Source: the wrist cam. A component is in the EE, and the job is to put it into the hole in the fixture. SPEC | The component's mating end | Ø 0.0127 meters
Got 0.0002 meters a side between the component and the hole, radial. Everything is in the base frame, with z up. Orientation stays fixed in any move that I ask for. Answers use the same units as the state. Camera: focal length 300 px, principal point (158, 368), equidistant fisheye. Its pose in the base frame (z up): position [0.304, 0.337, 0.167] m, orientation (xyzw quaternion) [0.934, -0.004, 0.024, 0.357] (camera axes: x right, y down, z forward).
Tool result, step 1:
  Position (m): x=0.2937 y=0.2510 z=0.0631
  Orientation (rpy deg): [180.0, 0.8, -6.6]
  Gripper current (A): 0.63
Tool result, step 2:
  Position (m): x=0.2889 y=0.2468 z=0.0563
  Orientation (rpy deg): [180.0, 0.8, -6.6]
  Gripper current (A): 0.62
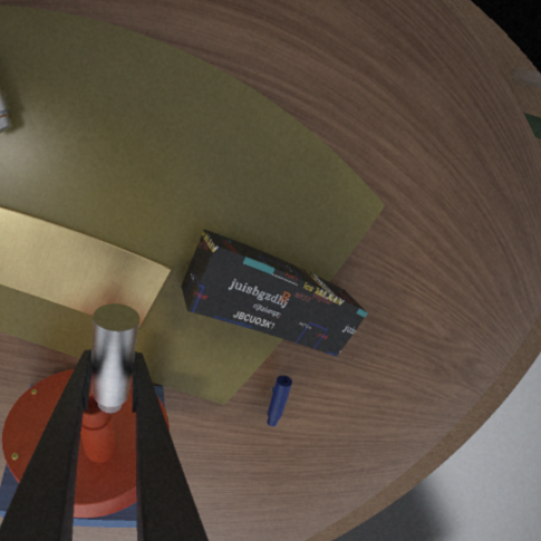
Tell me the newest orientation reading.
[180.0, 0.8, -6.6]

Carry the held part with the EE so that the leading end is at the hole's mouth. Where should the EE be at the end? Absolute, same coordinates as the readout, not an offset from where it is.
x=0.2787 y=0.2437 z=0.0538

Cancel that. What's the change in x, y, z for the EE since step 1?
x=-0.0048 y=-0.0042 z=-0.0068
